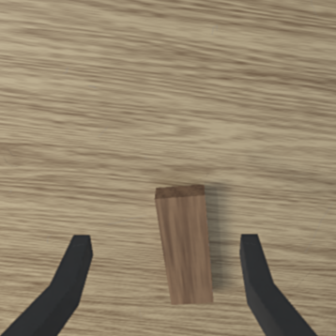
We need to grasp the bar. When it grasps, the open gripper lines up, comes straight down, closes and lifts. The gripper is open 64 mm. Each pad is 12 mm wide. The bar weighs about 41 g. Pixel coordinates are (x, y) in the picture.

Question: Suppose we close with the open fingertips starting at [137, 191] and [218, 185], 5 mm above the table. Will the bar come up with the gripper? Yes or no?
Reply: Yes
